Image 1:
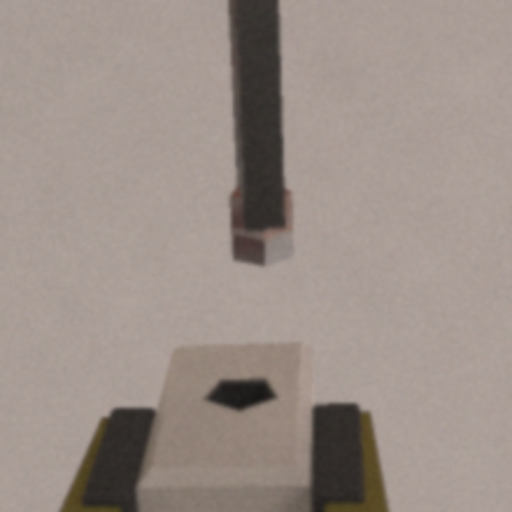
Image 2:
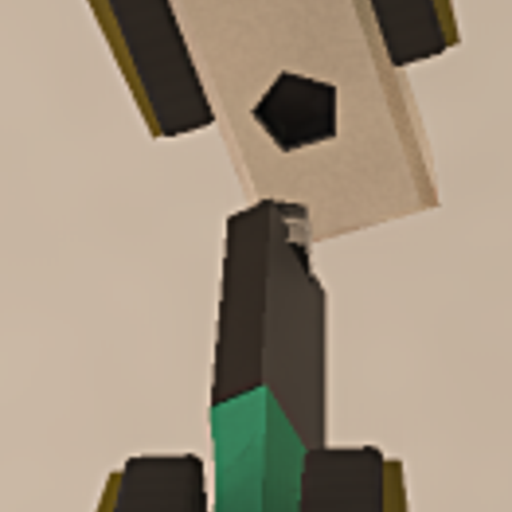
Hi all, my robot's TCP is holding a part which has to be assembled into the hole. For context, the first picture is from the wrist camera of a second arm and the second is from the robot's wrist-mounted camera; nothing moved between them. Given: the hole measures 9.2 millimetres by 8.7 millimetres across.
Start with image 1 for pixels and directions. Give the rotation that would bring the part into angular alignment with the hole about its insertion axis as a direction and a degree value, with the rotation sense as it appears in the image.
clockwise 8.5 deg
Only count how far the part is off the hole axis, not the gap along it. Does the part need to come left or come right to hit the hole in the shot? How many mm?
Left, 4 mm
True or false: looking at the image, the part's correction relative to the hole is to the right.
False
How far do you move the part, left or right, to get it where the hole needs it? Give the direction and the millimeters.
4 mm left
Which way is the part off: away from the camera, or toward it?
away
